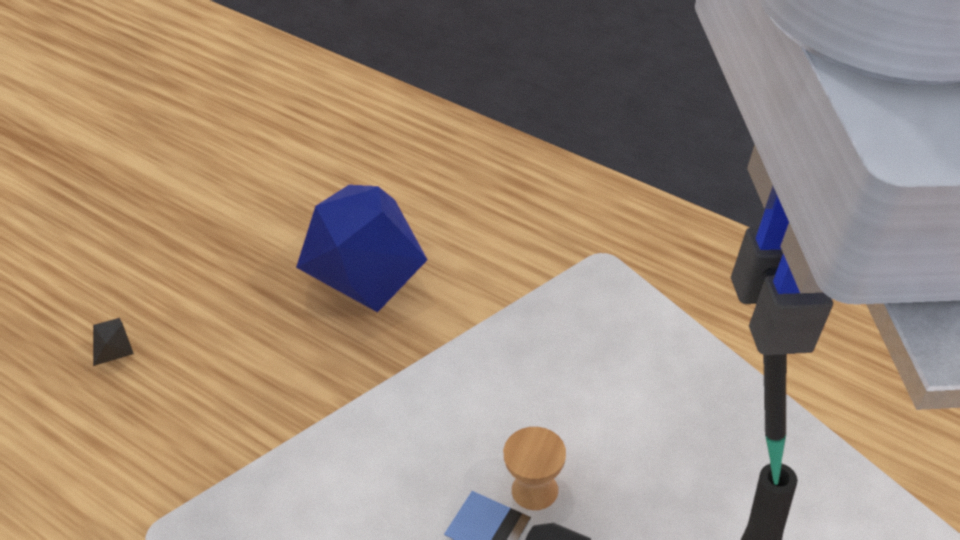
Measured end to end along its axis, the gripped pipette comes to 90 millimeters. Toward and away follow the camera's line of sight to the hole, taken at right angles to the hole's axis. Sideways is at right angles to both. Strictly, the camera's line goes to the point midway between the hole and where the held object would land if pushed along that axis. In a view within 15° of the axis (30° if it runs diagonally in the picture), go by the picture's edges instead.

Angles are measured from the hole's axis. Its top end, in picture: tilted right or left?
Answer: left
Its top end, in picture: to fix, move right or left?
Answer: right
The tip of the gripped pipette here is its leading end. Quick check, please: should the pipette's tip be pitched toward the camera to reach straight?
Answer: Yes
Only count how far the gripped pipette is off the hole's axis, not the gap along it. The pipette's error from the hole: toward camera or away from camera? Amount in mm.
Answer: Toward camera, 3 mm.
